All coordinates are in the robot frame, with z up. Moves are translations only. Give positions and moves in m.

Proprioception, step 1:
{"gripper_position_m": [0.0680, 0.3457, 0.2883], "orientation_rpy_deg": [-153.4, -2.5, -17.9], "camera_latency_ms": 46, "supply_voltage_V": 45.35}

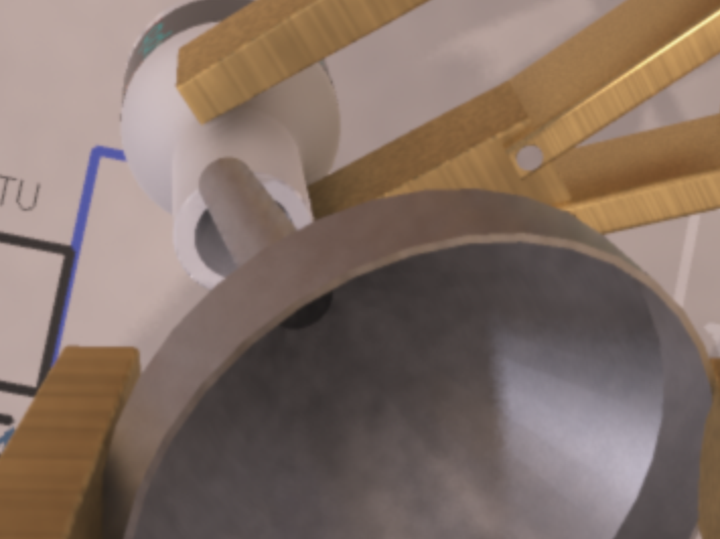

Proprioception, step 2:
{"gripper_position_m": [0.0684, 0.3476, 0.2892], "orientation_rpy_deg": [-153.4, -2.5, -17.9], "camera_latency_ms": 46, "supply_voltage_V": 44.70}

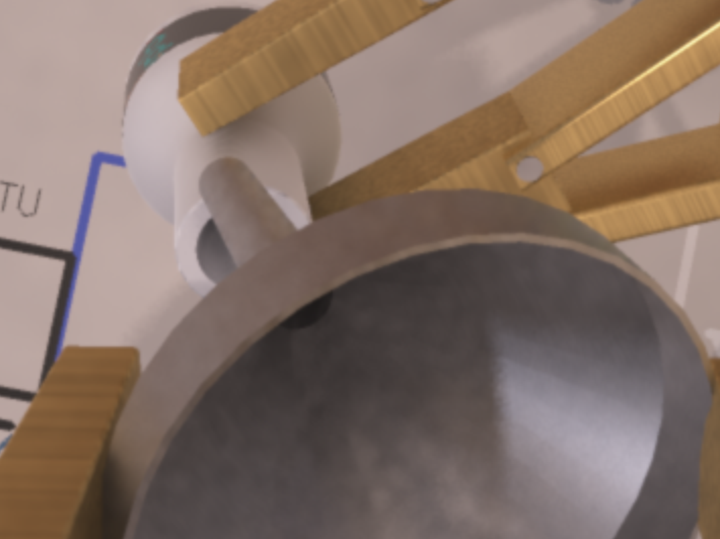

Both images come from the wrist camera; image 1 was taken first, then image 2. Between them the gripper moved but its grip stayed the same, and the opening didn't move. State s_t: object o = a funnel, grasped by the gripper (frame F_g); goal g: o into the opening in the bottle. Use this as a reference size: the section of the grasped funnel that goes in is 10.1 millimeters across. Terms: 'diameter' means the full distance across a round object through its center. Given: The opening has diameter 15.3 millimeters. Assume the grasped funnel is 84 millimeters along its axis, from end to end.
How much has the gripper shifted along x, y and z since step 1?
[0.0004, 0.0019, 0.0009]

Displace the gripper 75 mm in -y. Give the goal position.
[0.0684, 0.2726, 0.2892]
